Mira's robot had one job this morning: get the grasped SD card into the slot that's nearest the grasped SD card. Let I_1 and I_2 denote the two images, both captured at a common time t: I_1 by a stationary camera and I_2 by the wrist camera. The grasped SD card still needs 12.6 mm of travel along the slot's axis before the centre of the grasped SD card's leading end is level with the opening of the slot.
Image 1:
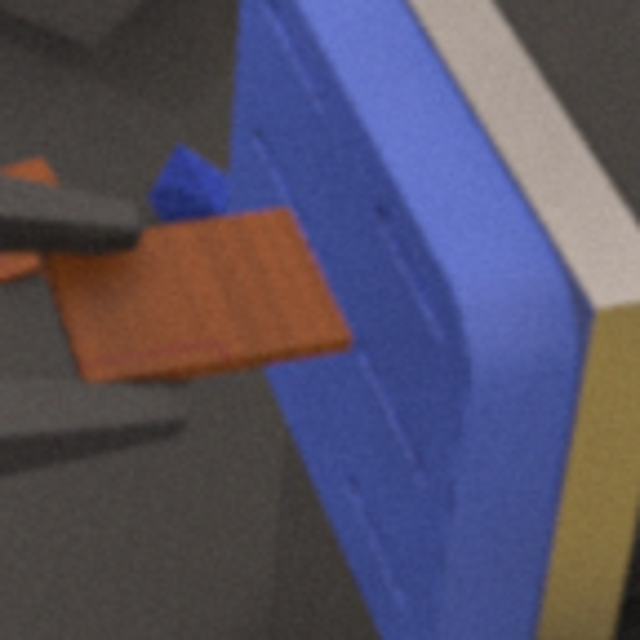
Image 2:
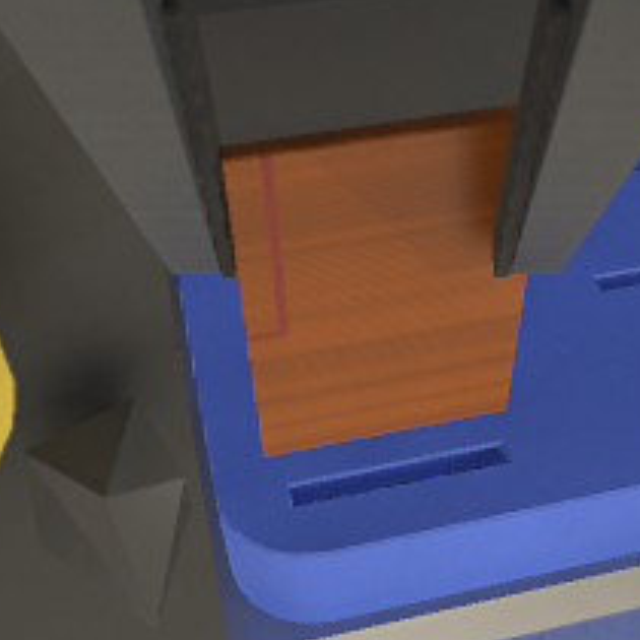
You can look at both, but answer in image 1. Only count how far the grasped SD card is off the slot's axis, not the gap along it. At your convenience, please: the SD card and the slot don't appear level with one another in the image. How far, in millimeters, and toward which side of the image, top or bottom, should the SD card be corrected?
Toward the bottom, 0.7 mm

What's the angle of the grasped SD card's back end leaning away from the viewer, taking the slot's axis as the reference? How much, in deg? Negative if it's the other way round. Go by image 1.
0.4

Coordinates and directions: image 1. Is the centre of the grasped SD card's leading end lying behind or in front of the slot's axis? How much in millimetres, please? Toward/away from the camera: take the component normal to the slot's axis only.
in front, 4.4 mm

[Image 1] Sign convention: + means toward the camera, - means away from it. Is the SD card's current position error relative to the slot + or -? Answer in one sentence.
The error is +.

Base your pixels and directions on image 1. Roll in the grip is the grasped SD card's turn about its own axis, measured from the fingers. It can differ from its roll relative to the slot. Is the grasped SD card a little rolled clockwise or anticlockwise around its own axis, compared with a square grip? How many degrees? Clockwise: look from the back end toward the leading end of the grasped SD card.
anticlockwise, 14.0°

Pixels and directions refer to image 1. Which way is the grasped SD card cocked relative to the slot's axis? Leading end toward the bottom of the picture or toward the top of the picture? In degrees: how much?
up, 0.3°
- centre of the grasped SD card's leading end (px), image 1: (320, 276)
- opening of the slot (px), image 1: (408, 268)
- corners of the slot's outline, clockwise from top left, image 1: (375, 197), (444, 327), (442, 342), (374, 212)
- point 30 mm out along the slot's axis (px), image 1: (173, 305)
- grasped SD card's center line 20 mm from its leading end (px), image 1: (159, 303)
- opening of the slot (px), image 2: (399, 472)
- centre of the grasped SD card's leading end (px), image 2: (385, 426)
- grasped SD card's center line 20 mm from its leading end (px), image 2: (386, 262)
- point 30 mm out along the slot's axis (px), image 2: (406, 256)
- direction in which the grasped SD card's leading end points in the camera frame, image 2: [0.01, 0.66, 0.75]
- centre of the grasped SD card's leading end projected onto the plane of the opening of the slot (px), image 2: (384, 503)
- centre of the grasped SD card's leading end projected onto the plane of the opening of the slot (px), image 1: (418, 260)
